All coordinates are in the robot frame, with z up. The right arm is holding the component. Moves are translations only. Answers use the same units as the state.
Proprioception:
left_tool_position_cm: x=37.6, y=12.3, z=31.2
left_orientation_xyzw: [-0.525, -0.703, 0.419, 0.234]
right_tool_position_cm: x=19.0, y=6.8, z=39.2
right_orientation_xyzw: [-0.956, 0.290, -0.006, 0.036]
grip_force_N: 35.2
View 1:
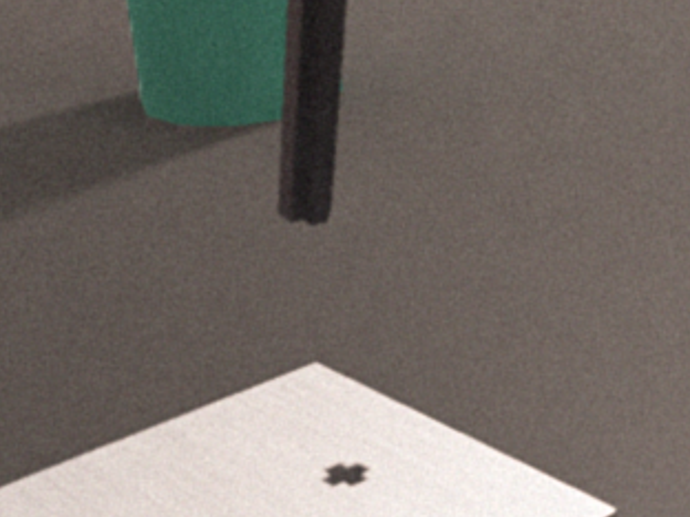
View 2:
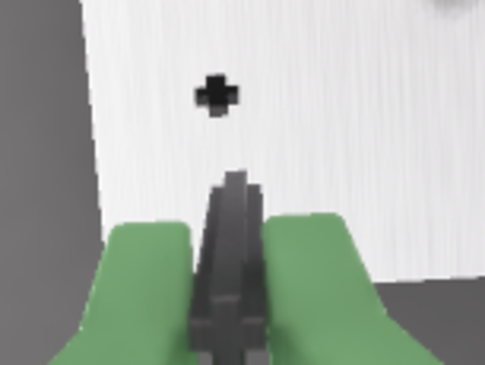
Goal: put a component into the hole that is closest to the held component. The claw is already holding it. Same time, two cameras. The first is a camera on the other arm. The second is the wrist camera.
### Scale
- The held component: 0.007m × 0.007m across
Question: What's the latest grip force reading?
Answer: 35.2 N
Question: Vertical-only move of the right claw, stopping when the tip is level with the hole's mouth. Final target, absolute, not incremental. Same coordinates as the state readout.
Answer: x=19.0, y=6.8, z=35.1
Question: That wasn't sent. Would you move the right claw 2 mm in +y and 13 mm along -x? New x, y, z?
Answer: x=17.7, y=7.0, z=39.2
